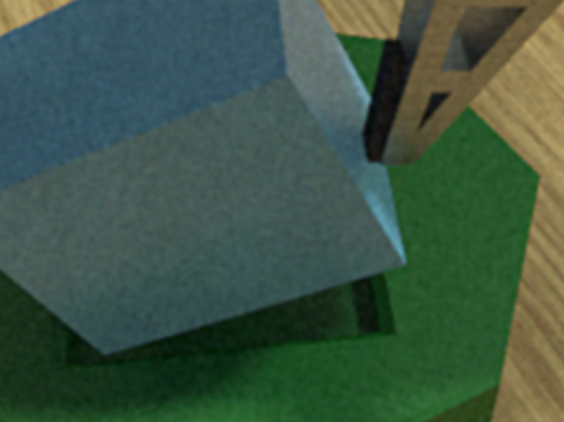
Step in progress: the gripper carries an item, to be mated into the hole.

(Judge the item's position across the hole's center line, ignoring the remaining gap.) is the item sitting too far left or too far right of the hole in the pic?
too far right
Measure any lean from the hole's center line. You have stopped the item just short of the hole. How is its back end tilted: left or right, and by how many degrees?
Left, 20°
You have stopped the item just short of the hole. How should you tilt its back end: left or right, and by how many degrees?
Right, 20°
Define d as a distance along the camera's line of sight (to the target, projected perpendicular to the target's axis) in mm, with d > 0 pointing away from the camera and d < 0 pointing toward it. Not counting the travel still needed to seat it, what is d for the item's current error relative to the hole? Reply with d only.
-2.5
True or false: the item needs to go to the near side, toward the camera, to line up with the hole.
False
